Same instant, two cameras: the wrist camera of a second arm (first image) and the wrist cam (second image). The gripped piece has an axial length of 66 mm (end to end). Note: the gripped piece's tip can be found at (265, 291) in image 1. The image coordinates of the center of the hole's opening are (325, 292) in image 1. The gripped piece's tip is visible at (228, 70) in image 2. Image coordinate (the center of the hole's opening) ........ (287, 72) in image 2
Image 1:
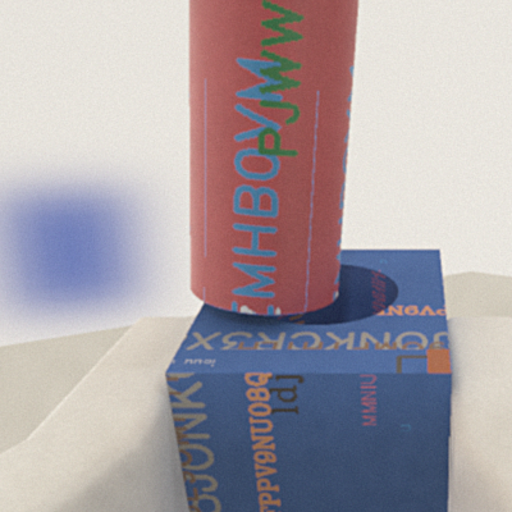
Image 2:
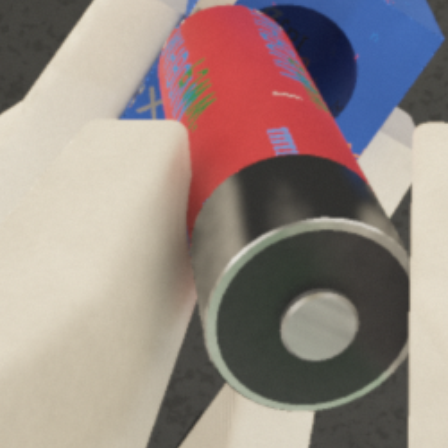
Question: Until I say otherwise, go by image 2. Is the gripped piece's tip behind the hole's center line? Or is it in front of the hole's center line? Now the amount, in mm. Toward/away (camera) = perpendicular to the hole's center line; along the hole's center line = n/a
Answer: in front, 1 mm
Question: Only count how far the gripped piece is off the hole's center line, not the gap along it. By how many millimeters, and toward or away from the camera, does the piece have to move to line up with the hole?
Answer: 1 mm away from the camera.
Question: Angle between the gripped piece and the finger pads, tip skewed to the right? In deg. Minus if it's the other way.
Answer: -16
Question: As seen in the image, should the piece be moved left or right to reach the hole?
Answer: Right
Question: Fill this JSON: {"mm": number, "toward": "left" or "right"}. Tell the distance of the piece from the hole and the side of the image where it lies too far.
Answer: {"mm": 8, "toward": "left"}
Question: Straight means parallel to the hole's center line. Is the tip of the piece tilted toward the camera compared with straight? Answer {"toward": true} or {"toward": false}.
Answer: {"toward": false}
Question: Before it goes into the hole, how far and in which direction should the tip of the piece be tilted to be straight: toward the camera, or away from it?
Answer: 2° toward the camera
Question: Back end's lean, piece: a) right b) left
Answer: a
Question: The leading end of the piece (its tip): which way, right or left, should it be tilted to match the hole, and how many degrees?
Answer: Right, 8°
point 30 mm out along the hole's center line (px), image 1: (311, 49)
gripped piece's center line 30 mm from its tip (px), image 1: (273, 36)
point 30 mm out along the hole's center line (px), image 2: (292, 164)
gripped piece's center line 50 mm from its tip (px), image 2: (288, 238)
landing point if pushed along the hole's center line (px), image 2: (228, 65)
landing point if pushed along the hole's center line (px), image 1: (266, 303)
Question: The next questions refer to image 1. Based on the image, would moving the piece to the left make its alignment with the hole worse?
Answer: Yes
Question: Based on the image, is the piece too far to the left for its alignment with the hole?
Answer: Yes
